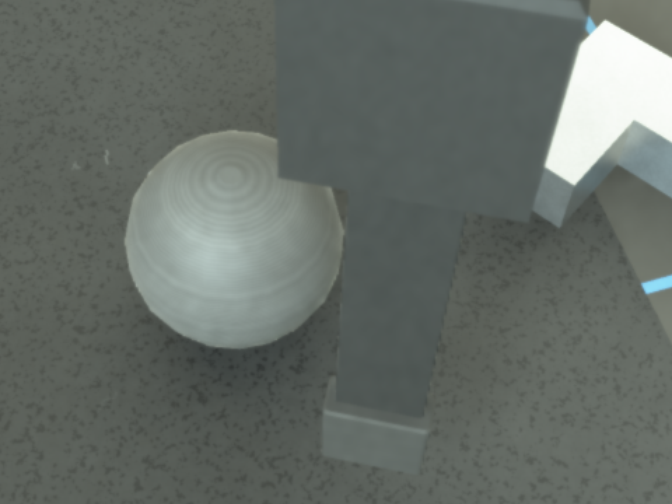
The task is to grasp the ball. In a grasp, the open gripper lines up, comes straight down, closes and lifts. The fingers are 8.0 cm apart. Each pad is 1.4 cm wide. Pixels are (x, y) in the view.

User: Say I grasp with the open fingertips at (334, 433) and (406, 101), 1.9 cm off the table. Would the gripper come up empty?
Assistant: Yes
